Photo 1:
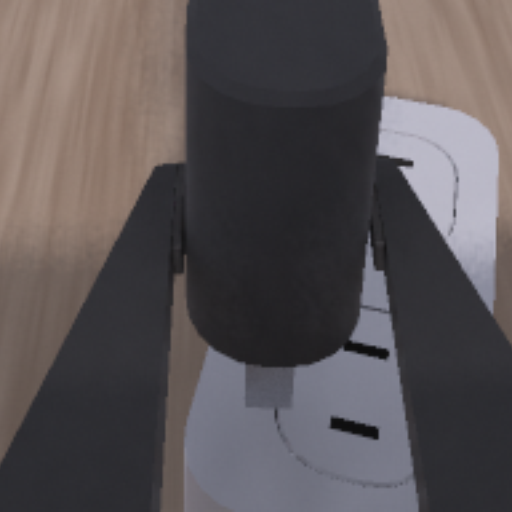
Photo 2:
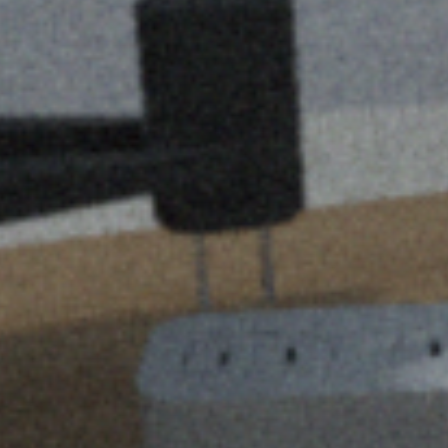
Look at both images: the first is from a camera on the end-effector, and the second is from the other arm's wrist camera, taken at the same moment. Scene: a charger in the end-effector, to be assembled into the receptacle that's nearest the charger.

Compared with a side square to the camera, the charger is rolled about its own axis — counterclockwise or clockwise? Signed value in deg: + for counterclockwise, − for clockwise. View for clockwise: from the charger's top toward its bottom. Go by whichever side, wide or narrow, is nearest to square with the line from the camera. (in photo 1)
4
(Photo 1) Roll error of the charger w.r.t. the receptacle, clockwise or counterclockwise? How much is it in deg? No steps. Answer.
13 degrees counterclockwise
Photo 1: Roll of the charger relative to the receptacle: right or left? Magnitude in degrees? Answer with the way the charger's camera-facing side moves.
13 degrees right
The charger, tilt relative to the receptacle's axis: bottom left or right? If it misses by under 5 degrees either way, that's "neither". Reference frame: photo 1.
neither
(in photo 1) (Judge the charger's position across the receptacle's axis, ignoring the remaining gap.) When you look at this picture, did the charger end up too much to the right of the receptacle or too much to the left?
left
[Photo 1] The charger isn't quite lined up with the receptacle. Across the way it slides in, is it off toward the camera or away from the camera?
toward
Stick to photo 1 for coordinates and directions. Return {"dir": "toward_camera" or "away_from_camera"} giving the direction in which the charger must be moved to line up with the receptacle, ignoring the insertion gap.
{"dir": "away_from_camera"}
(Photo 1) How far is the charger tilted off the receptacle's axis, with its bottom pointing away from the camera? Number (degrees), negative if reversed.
0
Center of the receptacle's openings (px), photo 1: (360, 387)
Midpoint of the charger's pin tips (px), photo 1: (266, 363)
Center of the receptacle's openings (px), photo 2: (257, 357)
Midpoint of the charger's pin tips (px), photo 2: (236, 301)
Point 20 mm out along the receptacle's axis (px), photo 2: (250, 258)
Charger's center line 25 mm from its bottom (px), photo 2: (227, 179)
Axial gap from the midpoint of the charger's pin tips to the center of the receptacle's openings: 6.3 mm
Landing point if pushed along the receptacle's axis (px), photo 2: (239, 330)
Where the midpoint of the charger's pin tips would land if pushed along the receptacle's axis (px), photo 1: (265, 392)
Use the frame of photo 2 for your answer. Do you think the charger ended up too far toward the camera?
No
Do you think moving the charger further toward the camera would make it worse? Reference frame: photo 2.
No
